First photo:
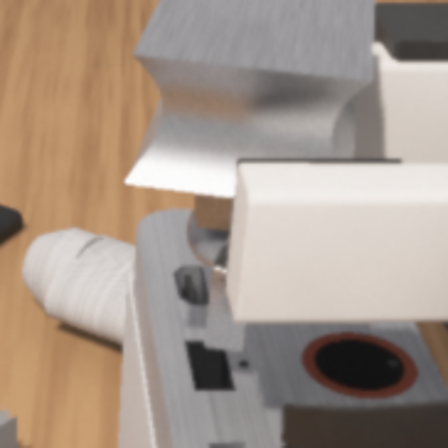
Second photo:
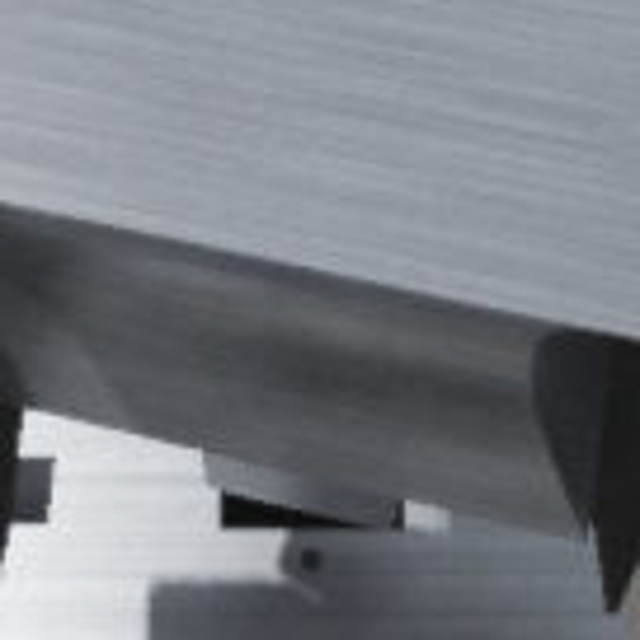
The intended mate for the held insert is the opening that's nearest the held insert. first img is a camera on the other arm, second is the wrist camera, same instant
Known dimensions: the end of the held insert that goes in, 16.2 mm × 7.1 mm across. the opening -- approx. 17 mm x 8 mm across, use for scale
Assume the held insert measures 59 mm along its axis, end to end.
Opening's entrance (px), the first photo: (209, 365)
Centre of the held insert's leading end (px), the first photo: (228, 327)
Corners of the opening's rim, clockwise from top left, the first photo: (184, 340), (223, 340), (236, 390), (194, 391)
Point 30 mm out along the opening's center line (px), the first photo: (223, 229)
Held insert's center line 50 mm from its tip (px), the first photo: (256, 78)
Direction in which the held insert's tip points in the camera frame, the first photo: [-0.04, 0.83, 0.56]
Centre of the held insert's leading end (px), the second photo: (307, 473)
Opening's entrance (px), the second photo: (311, 489)
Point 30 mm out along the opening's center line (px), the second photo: (313, 316)
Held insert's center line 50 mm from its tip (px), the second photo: (311, 96)
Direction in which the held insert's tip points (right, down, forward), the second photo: [0.00, 0.64, 0.77]
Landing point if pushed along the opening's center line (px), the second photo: (307, 518)
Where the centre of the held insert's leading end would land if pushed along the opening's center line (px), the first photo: (223, 366)
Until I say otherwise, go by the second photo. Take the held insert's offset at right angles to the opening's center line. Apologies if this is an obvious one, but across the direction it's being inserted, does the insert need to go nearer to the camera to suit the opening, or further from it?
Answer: further
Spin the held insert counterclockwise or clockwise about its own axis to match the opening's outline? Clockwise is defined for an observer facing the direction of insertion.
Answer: Counterclockwise
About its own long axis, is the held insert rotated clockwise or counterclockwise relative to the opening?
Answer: Clockwise
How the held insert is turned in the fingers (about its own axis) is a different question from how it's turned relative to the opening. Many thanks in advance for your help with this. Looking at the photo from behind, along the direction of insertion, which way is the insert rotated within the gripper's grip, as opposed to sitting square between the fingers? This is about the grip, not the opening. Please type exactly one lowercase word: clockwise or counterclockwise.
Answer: clockwise
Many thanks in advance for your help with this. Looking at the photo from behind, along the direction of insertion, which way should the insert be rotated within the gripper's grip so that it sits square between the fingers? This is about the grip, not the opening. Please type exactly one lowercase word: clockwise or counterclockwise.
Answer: counterclockwise
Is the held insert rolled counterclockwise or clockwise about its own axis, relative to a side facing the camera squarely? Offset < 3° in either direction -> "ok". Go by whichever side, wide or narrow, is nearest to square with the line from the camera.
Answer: Clockwise
